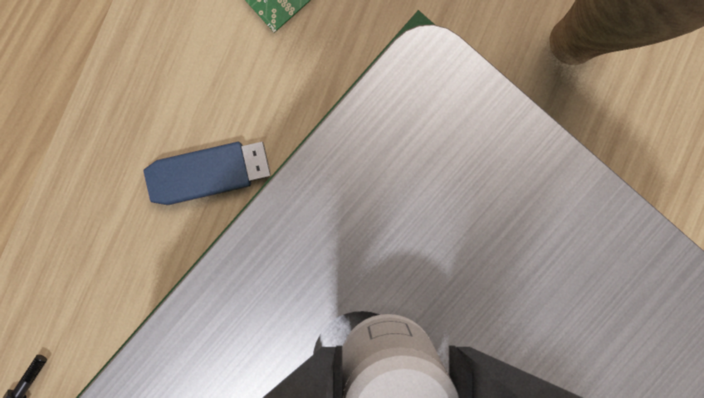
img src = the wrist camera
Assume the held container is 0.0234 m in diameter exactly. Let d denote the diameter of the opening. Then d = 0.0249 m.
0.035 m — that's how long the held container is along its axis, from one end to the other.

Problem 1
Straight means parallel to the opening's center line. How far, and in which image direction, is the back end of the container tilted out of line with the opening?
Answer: 2.3° to the right
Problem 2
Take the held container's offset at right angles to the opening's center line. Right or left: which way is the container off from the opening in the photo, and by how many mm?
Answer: Right, 6.2 mm
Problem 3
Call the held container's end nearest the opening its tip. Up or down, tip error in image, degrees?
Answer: Up 5.4°
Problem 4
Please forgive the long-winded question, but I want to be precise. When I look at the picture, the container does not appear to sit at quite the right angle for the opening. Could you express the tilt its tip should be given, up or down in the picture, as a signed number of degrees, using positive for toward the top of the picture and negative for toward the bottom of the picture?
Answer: -5.4°
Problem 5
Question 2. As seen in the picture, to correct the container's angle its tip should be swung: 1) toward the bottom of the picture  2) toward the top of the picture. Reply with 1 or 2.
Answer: 1
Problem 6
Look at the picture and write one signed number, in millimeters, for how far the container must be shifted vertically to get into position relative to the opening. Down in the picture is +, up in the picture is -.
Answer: +1.1 mm
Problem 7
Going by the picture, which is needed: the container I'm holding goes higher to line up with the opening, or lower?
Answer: lower
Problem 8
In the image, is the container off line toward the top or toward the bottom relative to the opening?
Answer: Toward the top
